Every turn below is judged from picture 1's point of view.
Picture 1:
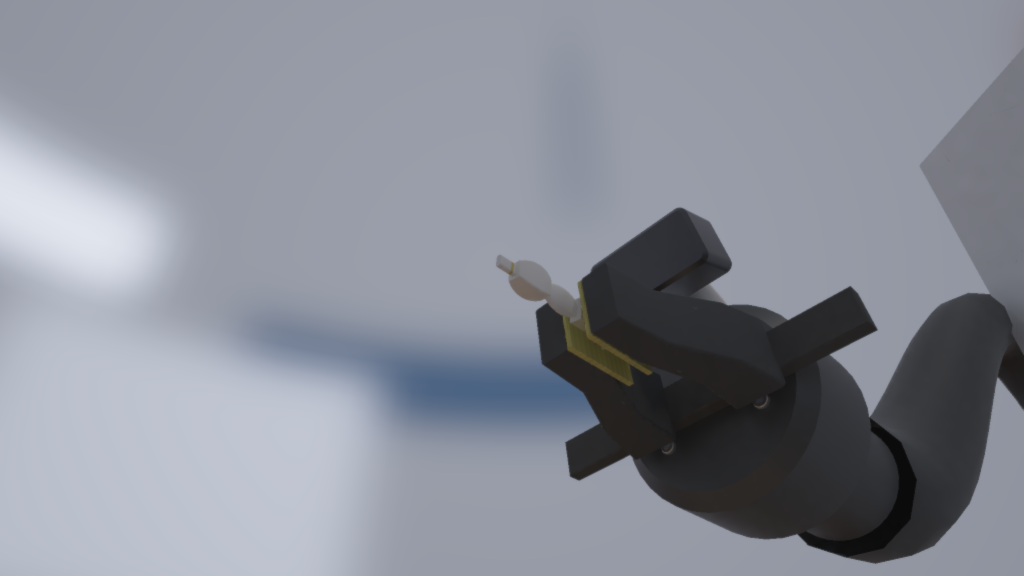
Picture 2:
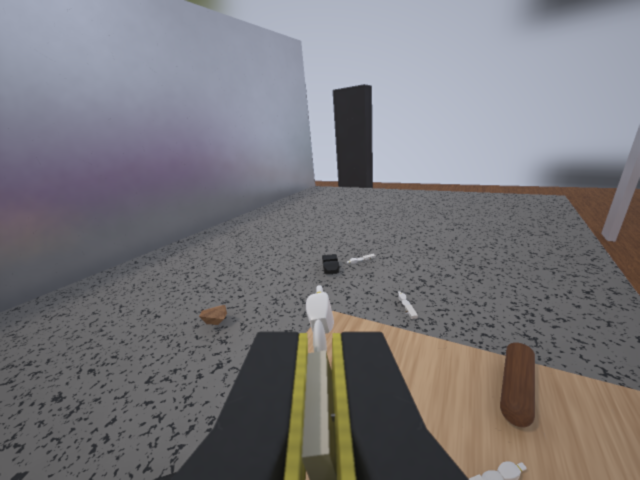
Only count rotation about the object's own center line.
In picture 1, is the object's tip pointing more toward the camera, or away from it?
Toward

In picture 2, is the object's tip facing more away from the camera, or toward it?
Away
